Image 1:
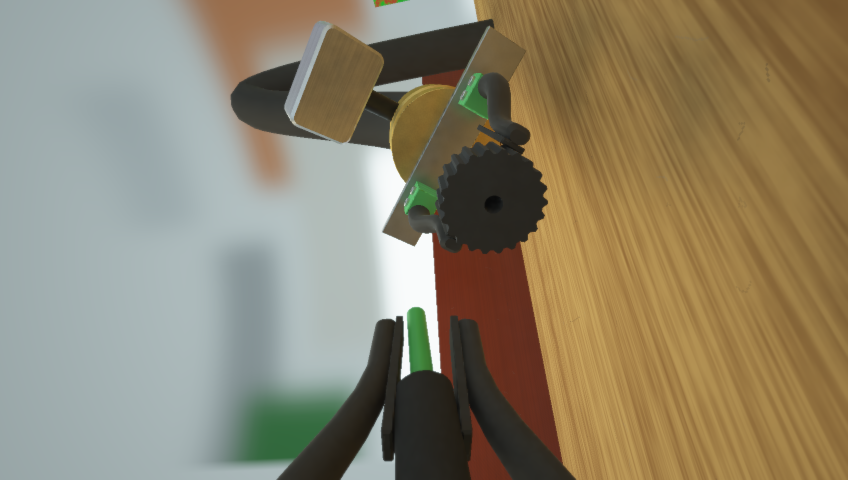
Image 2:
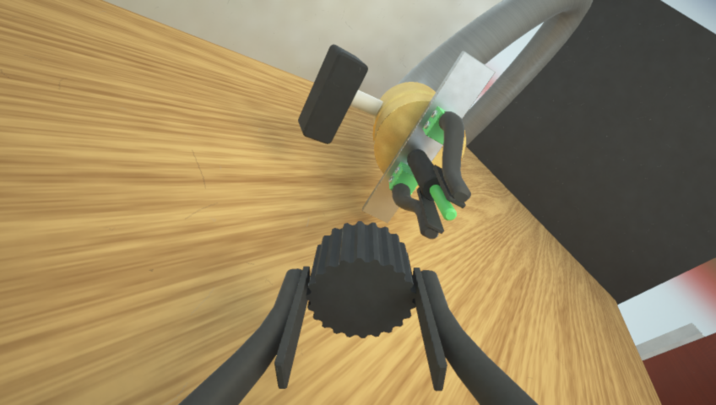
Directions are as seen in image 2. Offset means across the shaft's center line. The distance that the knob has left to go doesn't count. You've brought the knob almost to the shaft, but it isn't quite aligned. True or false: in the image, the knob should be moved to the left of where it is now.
False
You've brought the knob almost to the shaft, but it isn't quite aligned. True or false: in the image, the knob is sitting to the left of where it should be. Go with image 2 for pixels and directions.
True
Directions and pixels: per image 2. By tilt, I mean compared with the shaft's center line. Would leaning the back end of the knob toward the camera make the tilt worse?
No
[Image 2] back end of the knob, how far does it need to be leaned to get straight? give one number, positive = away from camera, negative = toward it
-4°
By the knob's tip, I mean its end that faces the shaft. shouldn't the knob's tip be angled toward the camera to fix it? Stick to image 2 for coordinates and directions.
no
